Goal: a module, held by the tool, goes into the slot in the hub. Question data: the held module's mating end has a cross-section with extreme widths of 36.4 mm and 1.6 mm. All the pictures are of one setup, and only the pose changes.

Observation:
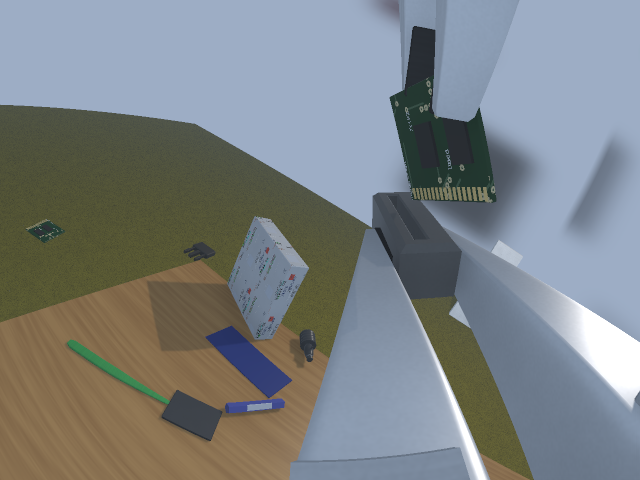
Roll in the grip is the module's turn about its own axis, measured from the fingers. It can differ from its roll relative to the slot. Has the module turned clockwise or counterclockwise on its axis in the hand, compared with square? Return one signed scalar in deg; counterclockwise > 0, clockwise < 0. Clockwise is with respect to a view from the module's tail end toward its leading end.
23

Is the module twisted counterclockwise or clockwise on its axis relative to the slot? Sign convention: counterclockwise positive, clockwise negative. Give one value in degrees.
20

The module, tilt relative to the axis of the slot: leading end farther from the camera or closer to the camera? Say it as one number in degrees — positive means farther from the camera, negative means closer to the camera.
-10

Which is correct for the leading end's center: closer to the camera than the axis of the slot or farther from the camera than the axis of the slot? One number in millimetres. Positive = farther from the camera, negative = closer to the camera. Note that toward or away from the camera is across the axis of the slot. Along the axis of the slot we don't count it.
-7

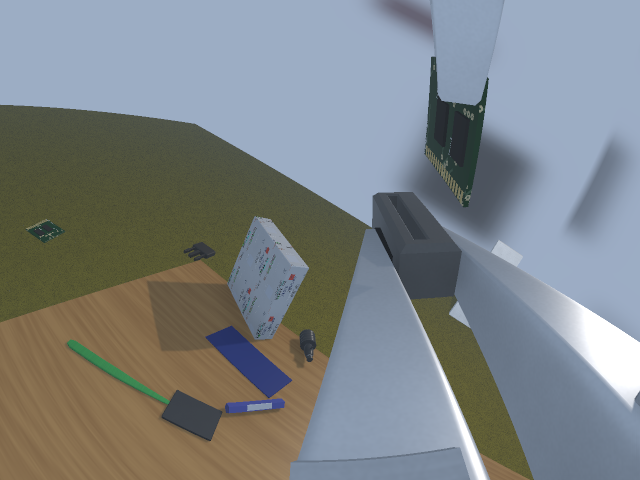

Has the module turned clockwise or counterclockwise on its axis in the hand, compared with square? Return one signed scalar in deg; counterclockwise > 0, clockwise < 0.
19

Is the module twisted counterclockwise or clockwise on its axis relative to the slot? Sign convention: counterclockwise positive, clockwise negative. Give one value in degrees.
1

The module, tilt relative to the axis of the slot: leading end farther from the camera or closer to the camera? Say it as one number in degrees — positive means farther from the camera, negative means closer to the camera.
11
